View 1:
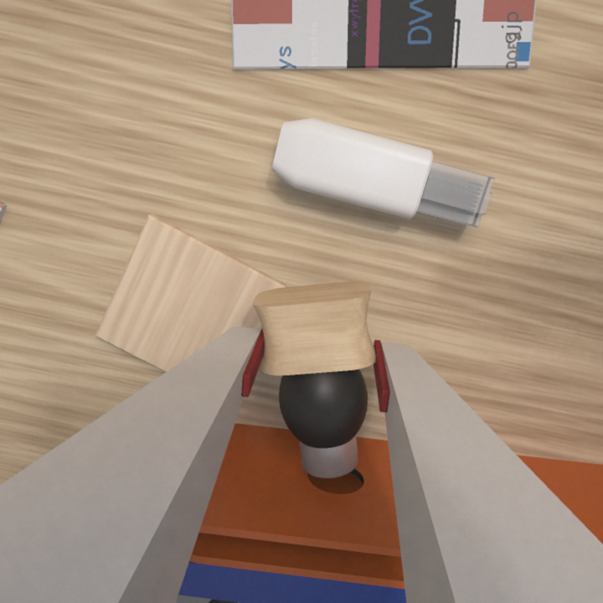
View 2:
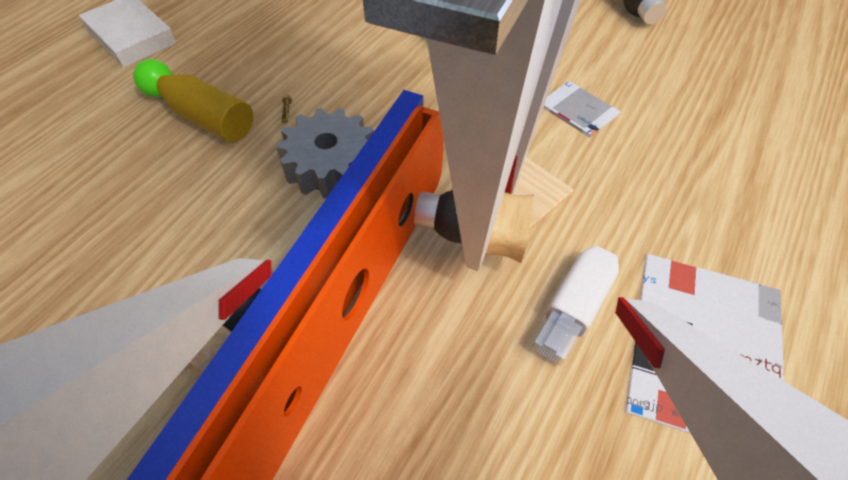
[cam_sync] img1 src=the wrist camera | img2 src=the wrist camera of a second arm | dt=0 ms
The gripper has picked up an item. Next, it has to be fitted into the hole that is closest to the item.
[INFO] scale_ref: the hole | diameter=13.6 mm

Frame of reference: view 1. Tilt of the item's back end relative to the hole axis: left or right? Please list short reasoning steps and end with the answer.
Tip at (330, 463)
30 mm back along its center line: (317, 343)
If it were straight, that would be at (344, 344)
The difference has a component of 26.7 px left
At about 4.49 px/mm, that's 26.7 / 4.49 = 5.9 mm
Its back end leans asin(5.9 / 30) = 11° that way, so its tip points right
Answer: Left
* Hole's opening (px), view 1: (335, 477)
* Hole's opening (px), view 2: (406, 209)
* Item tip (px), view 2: (417, 208)
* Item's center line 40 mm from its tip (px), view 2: (523, 227)
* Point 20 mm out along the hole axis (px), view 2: (454, 227)
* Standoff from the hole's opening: 4.1 mm
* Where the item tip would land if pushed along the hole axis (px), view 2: (407, 205)
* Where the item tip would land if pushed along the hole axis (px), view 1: (328, 478)
